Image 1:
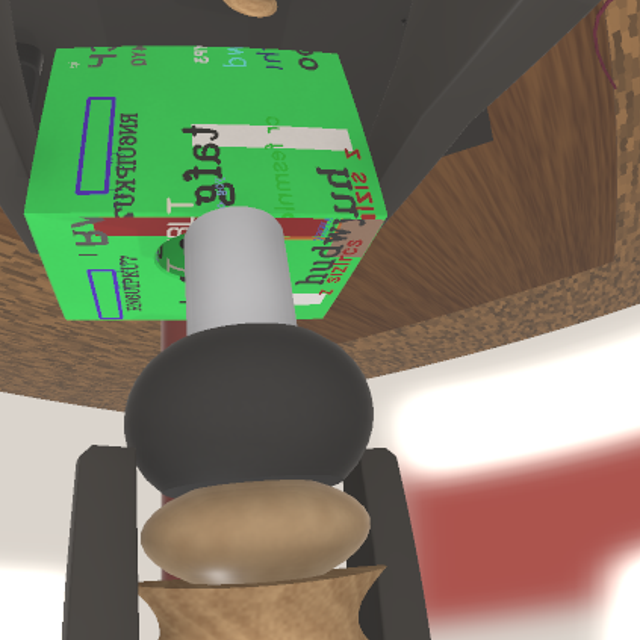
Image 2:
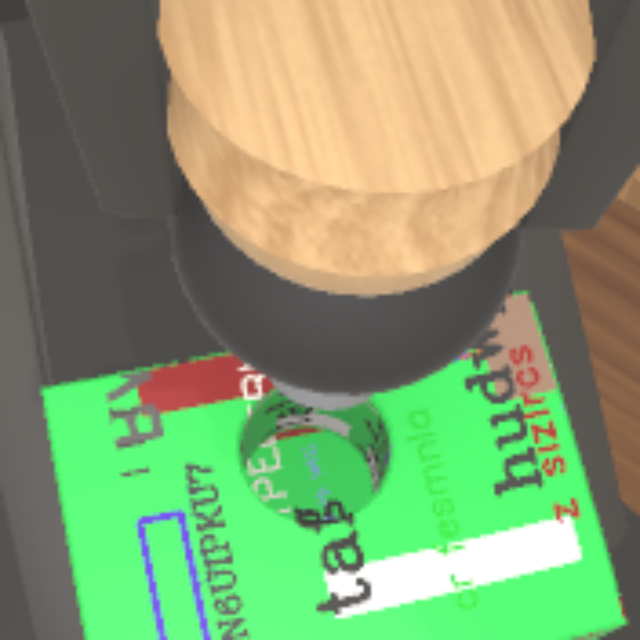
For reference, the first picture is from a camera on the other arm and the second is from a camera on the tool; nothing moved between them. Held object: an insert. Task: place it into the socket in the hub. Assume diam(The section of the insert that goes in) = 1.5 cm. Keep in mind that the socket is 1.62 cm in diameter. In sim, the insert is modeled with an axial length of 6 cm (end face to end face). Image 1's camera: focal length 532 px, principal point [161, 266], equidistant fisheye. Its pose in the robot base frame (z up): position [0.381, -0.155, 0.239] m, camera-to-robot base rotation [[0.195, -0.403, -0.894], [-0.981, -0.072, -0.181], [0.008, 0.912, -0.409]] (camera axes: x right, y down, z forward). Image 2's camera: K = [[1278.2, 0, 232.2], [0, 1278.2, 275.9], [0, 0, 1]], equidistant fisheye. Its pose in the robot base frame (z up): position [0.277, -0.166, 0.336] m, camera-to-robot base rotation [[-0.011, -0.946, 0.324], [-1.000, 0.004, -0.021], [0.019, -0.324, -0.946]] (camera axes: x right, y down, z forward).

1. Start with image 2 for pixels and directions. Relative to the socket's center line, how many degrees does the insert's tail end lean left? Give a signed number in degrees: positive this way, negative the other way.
+1

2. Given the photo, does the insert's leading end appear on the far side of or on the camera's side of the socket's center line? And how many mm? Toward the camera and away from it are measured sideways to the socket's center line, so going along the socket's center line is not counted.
11 mm to the far side

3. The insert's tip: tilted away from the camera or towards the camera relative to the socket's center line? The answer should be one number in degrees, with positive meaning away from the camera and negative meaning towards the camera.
-2

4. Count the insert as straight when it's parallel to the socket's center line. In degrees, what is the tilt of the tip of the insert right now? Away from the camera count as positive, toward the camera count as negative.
-2°

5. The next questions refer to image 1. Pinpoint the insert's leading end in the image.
[233, 235]

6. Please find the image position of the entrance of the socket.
[204, 258]

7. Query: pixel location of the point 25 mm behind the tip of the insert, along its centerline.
[247, 396]

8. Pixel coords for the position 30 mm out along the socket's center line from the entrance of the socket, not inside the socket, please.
[211, 438]

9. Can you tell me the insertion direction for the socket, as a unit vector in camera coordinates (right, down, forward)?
[0.00, -0.87, 0.49]

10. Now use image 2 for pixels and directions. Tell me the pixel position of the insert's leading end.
[327, 348]

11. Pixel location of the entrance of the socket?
[315, 446]

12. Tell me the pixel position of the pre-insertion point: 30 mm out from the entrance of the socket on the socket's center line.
[335, 349]

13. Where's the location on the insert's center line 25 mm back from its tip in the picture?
[343, 240]

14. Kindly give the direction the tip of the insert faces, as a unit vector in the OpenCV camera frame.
[0.01, 0.44, 0.90]

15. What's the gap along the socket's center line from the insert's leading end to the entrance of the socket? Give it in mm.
2 mm

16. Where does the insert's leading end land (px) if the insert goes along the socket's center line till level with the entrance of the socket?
[326, 353]

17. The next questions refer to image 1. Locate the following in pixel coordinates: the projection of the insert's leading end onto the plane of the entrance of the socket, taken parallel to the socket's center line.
[232, 225]

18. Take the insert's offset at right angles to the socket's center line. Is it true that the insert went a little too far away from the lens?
No

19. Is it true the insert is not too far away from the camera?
Yes

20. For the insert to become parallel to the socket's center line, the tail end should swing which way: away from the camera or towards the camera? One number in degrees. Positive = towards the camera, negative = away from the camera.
-2

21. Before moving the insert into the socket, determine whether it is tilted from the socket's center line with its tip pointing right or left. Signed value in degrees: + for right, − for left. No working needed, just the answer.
-1
